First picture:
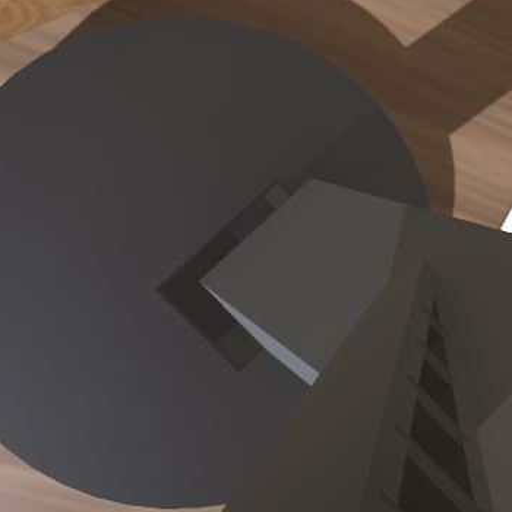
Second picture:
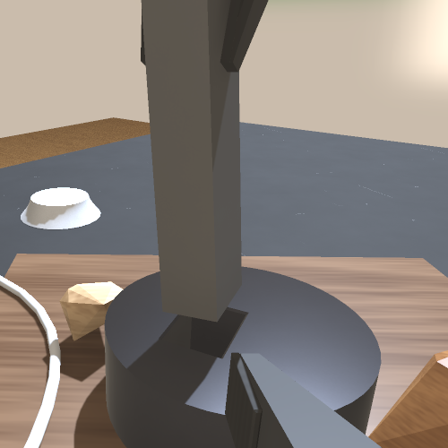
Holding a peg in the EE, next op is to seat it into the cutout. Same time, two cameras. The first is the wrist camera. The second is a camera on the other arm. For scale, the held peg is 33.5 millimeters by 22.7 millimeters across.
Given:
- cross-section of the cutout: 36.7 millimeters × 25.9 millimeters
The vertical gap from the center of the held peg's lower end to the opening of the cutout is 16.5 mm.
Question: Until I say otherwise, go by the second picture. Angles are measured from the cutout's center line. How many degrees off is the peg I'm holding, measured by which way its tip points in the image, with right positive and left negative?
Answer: 5°

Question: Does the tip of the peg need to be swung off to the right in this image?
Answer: No.

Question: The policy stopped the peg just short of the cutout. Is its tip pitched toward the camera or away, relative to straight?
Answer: Its tip is pitched toward the camera.

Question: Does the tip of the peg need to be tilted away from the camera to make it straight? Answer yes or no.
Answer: yes

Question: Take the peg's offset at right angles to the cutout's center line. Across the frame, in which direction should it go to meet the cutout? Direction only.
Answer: right

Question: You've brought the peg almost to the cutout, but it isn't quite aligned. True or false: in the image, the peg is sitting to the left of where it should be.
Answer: True

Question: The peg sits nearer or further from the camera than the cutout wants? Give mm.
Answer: Nearer, 4.8 mm.

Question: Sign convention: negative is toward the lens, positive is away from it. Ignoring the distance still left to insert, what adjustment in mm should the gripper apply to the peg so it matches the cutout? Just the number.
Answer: 4.8
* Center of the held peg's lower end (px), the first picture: (289, 265)
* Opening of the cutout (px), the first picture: (259, 274)
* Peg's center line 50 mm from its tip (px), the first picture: (363, 304)
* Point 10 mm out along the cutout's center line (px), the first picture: (267, 278)
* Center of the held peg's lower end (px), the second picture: (203, 297)
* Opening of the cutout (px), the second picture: (205, 325)
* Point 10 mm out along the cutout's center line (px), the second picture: (206, 305)
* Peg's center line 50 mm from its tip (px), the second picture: (199, 182)
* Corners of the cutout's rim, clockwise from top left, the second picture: (192, 299), (246, 313), (220, 356), (161, 338)
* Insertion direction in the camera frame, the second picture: [0.02, 0.94, 0.35]
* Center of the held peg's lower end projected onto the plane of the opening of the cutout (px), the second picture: (201, 330)
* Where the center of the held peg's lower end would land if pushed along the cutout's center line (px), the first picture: (274, 259)
